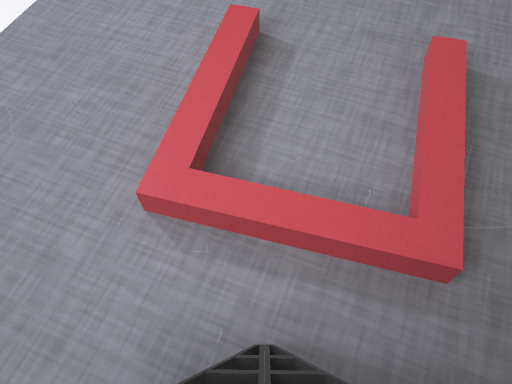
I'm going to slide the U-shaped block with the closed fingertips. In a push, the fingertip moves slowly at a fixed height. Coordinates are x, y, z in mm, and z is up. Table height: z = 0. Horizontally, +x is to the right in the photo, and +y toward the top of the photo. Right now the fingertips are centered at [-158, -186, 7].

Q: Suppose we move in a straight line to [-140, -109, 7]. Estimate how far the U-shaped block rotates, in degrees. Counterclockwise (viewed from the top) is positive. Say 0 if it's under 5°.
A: 0

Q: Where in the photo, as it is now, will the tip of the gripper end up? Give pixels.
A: [302, 167]

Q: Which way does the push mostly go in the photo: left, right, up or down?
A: up

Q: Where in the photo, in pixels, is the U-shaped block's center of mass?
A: [312, 142]
